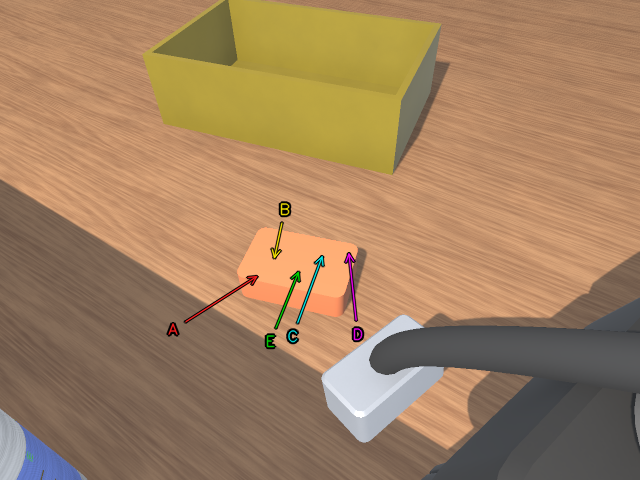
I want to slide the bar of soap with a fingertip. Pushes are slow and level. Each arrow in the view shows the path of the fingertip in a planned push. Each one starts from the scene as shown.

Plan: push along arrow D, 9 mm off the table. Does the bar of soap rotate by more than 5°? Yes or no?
Yes

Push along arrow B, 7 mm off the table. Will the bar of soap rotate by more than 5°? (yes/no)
yes

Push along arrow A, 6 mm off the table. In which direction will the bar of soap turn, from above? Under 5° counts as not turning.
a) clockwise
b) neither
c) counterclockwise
a
